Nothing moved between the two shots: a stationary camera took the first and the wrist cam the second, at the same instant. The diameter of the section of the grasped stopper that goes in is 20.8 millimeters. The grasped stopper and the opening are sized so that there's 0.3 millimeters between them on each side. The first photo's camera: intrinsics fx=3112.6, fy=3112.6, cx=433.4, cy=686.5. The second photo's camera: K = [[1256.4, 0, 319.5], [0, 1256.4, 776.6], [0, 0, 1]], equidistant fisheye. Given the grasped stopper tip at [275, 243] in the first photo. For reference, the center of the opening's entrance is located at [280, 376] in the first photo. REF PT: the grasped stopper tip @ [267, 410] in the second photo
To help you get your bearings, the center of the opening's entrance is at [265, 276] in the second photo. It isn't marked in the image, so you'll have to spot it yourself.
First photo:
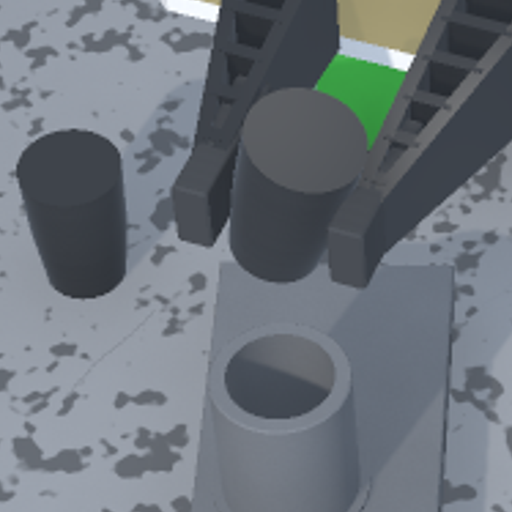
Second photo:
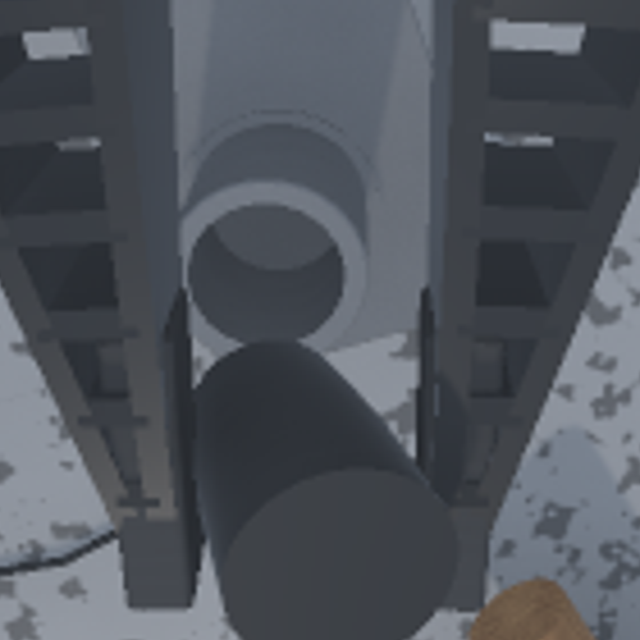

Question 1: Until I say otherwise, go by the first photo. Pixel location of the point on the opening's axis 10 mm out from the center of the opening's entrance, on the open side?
[276, 342]

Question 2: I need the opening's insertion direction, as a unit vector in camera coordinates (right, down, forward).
[0.03, 0.57, 0.82]

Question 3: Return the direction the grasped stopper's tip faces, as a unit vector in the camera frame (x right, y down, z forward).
[-0.21, 0.44, 0.87]

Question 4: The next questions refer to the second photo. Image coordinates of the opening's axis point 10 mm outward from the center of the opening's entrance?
[261, 303]

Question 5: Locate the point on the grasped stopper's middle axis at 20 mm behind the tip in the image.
[311, 507]

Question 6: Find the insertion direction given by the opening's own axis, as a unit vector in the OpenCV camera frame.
[0.02, -0.69, 0.72]

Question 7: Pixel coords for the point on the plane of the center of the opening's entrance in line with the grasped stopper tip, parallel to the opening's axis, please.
[284, 282]

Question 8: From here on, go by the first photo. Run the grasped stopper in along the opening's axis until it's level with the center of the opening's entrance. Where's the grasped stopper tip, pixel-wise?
[290, 383]

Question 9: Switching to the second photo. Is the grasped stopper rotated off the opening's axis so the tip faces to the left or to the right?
left

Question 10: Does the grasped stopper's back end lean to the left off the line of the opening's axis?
no

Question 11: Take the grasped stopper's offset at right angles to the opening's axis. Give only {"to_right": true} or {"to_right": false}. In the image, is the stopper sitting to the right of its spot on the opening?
{"to_right": true}

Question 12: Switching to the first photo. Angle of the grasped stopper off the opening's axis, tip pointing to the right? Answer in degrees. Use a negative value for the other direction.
-13
